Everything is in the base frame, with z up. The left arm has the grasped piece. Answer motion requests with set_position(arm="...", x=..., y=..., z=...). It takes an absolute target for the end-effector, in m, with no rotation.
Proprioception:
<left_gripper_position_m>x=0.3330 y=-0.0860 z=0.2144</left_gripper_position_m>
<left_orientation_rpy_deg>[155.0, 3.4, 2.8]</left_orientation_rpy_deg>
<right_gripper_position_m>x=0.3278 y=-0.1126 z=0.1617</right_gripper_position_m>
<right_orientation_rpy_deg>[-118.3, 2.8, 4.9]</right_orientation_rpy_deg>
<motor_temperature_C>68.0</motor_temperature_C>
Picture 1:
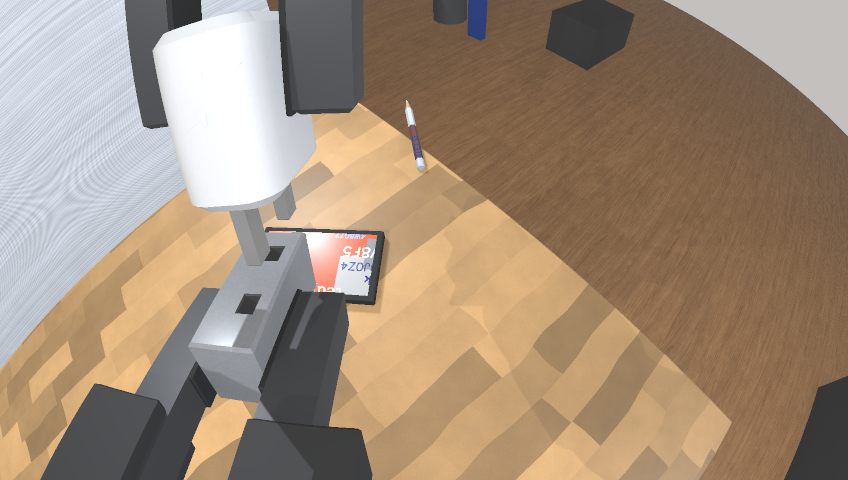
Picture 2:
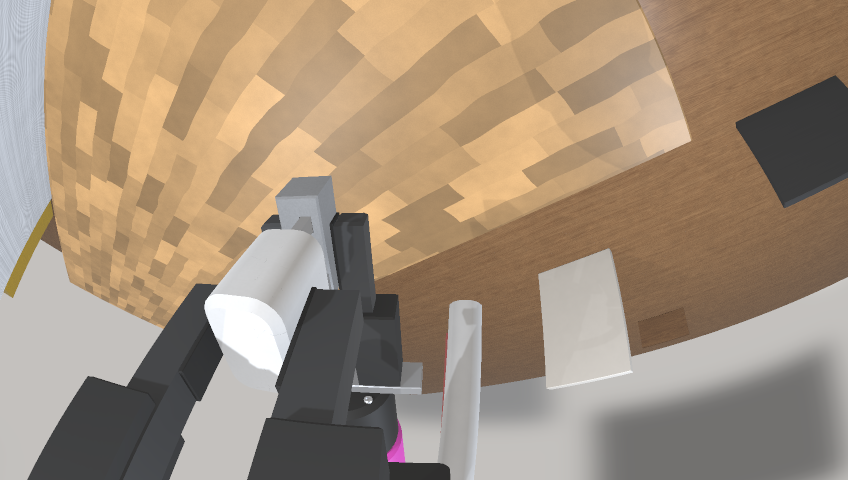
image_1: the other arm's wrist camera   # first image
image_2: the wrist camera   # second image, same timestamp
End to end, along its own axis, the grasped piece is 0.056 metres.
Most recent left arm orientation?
[155.0, 3.4, 2.8]
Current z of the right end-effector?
0.1617 m
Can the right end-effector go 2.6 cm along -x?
set_position(arm="right", x=0.3018, y=-0.1126, z=0.1617)
